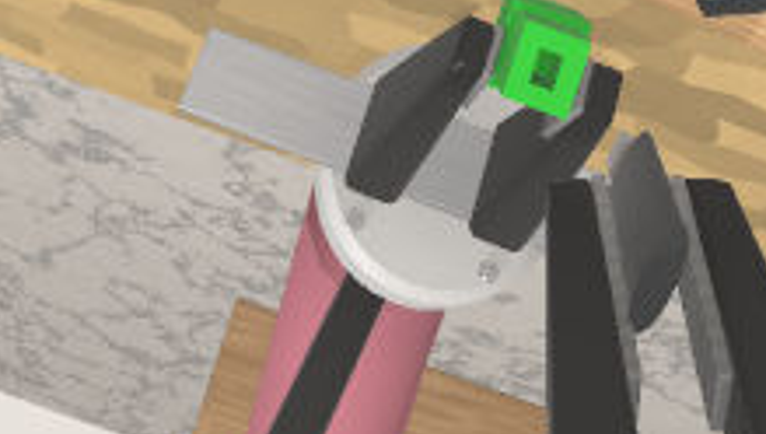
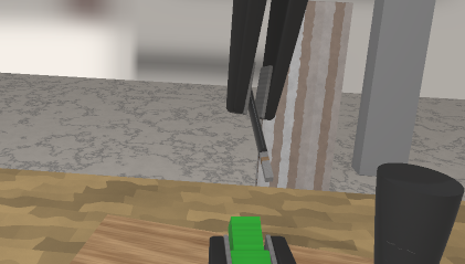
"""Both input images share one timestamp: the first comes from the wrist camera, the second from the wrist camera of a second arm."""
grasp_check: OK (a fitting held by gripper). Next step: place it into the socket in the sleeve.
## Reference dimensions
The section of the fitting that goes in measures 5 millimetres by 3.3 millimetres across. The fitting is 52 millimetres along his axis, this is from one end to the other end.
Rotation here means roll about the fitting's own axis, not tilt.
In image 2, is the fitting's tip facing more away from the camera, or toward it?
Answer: toward
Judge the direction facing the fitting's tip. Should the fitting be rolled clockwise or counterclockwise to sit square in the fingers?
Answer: clockwise
